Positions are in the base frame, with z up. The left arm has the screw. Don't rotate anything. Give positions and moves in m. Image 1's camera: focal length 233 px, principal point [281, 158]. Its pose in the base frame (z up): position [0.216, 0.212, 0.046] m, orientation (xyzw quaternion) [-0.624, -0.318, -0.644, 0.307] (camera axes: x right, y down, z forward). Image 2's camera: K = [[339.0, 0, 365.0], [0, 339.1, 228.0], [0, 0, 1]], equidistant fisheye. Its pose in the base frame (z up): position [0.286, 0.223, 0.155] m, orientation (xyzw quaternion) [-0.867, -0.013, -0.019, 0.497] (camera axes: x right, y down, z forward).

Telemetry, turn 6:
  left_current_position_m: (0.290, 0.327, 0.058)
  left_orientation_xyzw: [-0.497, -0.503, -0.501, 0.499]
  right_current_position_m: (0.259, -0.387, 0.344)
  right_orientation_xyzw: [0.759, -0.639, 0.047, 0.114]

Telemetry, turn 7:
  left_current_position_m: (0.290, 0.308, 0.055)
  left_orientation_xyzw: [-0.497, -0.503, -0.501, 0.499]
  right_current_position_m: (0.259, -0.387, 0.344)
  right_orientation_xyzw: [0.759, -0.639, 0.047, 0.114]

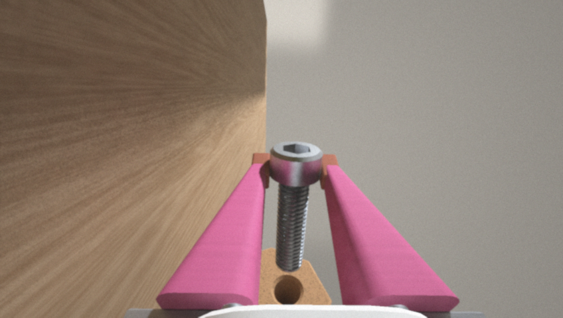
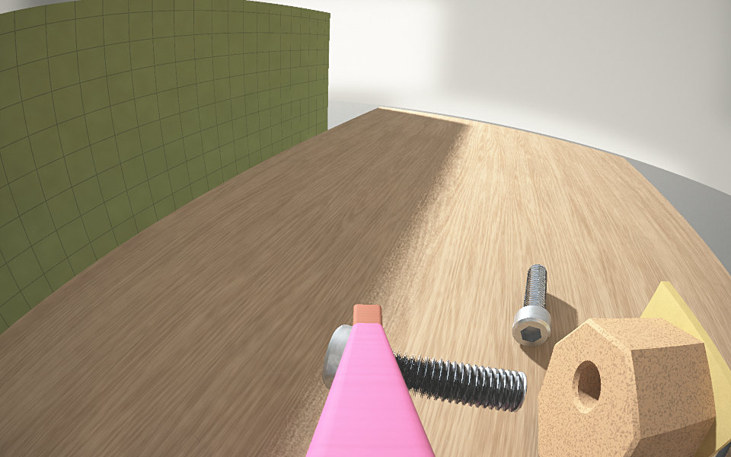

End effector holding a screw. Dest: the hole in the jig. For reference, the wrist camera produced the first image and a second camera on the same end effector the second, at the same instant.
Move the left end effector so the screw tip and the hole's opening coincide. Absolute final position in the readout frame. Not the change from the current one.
(0.319, 0.305, 0.056)
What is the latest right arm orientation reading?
[0.759, -0.639, 0.047, 0.114]
